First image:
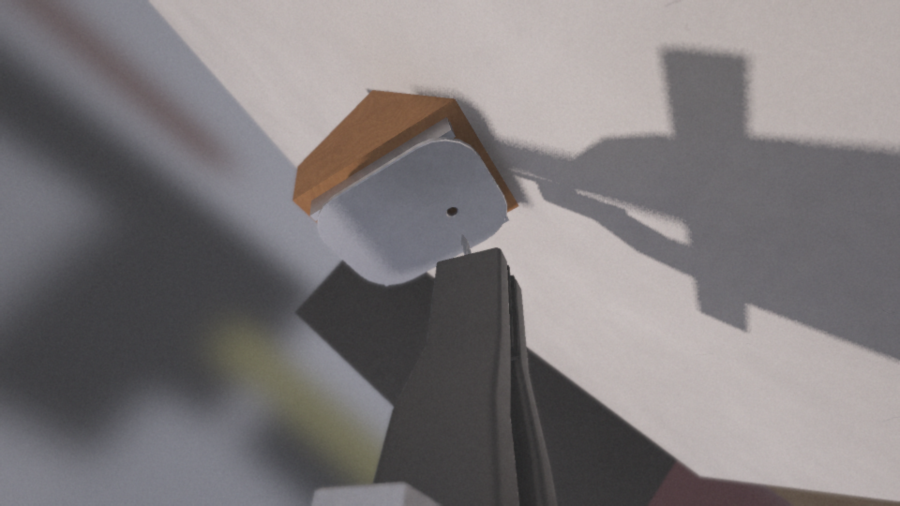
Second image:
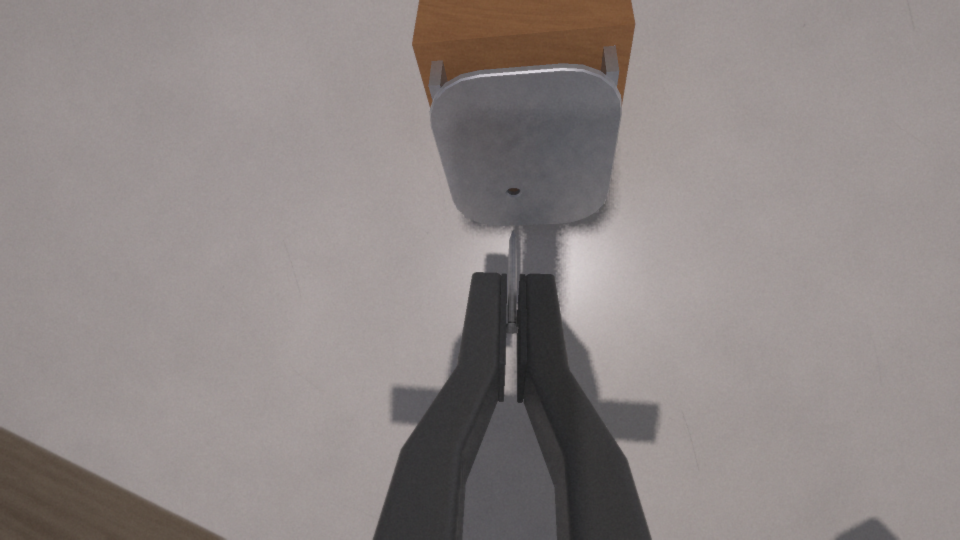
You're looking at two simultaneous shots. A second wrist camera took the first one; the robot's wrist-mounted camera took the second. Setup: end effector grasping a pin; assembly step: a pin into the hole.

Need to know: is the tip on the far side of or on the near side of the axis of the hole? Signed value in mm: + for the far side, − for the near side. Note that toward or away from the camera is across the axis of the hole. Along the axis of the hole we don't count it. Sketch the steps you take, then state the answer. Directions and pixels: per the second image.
The second image: tip at [513, 230], hole at [513, 192]
The first image: tip at [462, 234], hole at [452, 212]
Let g be the gap along the axis, d the offset away from the second image's camera, and s the offset to the right in the second image
s ≈ 0.0 mm
In the second image it looks 11.6 mm out along the axis: 0.79 g + 0.61 d = 11.6
In the first image it looks 1.2 mm across the axis (right is positive): 0.97 d - 0.23 s = 1.2
Solving: g = 13.7 mm, d = 1.2 mm
So: 1.2
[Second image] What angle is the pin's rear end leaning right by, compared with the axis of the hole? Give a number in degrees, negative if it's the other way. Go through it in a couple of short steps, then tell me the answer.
Tip at [513, 230]
30 mm back along its center line: [512, 319]
If it were straight, that would be at [512, 319]
The difference has a component of 0.3 px left
At about 3.53 px/mm, that's 0.3 / 3.53 = 0.1 mm
Its rear end leans asin(0.1 / 30) = 0° that way
So: 0
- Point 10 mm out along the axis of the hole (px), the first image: [457, 229]
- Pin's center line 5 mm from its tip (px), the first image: [465, 244]
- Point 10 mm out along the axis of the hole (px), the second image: [513, 218]
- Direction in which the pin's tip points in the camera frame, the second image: [0.04, -0.88, 0.48]
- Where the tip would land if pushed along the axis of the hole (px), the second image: [513, 195]
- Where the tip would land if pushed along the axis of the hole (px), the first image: [455, 211]
